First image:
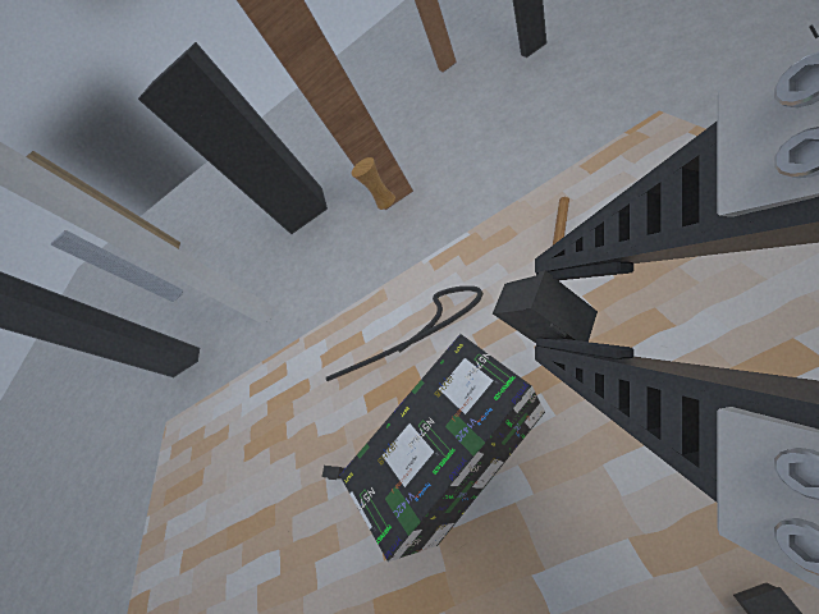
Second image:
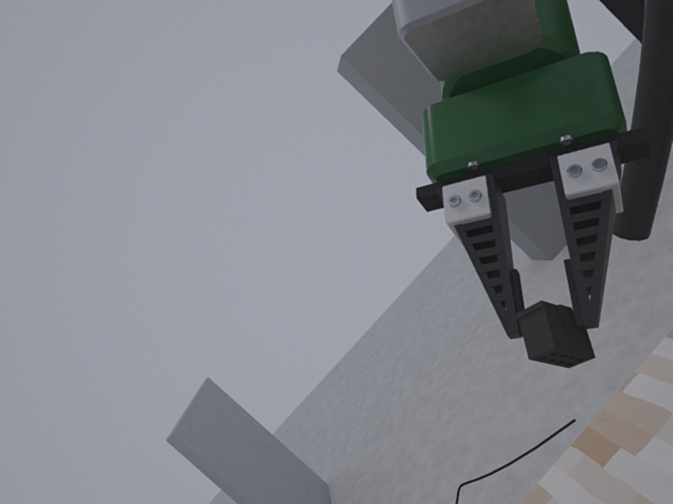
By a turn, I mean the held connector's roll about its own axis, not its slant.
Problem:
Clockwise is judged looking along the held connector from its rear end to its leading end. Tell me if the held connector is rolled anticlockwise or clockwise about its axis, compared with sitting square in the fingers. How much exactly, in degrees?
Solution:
31° clockwise

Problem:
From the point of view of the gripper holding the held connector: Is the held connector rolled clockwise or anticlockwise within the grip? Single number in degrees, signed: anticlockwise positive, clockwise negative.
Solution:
-31

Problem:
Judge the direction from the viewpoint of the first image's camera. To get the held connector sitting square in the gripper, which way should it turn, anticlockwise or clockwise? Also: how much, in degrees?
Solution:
31° anticlockwise
